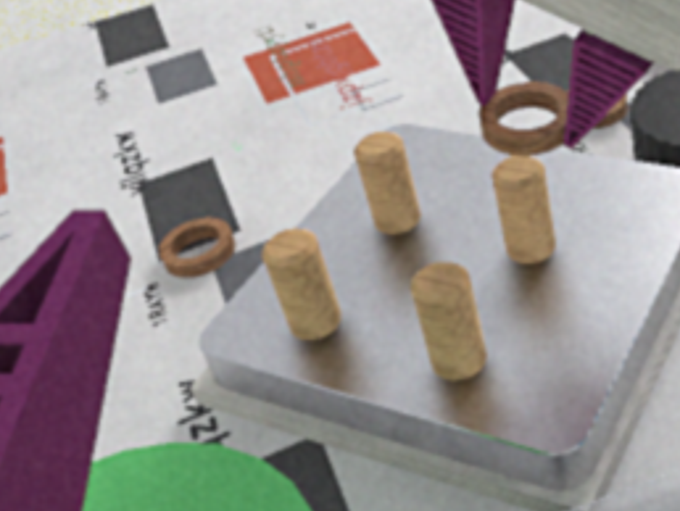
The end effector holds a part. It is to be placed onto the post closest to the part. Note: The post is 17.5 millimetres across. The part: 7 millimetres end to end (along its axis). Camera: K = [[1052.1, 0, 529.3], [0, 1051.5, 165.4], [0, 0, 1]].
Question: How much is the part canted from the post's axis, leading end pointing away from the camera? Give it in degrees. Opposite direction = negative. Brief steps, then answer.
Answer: If it were straight, the part would be seen about 55° from end-on
It's seen about 53° from end-on
Its upper end leans 55 - 53 = 2° toward the camera, so its leading end points away from the camera
Final answer: 2
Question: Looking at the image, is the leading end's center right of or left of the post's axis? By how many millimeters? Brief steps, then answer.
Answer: Leading end at (528, 127), post at (517, 167)
Gap along the axis ≈ 21.7 mm
Pushed straight on, it lands at (537, 183)
Its miss has a component of 16.8 px right
Scale that way ≈ 3.14 px/mm
Offset = 16.8 / 3.14 = 5.4 mm
Final answer: 5.4 mm right
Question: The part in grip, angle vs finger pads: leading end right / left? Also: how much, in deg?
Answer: Unclear from this view: probably between 9° right and 38° right. I'd look again from closer, or from another side.
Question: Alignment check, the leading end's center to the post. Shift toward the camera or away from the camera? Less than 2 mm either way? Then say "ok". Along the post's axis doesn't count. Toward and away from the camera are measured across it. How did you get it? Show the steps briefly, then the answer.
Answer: Leading end at (528, 127), post at (517, 167)
Gap along the axis ≈ 21.7 mm
Pushed straight on, it lands at (537, 183)
Its miss has a component of 19.3 px toward the camera
Scale that way ≈ 1.9 px/mm
Offset = 19.3 / 1.9 = 10.2 mm
Final answer: Away
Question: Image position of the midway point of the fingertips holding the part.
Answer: (529, 118)
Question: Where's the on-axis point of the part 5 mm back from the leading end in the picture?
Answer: (527, 114)
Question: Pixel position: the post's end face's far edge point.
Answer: (515, 155)
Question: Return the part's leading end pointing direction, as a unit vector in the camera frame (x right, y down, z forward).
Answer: [0.07, 0.78, 0.62]
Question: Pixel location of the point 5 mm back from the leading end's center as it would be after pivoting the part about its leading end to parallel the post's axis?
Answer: (526, 113)
